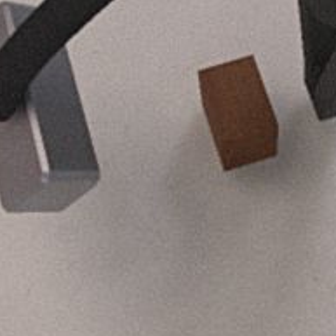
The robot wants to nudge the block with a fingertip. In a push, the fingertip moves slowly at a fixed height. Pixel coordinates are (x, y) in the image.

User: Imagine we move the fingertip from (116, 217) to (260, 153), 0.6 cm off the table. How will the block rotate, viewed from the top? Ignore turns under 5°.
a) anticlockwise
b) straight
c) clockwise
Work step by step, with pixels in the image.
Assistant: In the image, it goes mostly right.
The center of mass is at (238, 114). Projected to the push's height, it's at (238, 124).
The push's line passes below the center of mass.
Pushing right, below the center of mass, turns it counterclockwise.
Answer: a
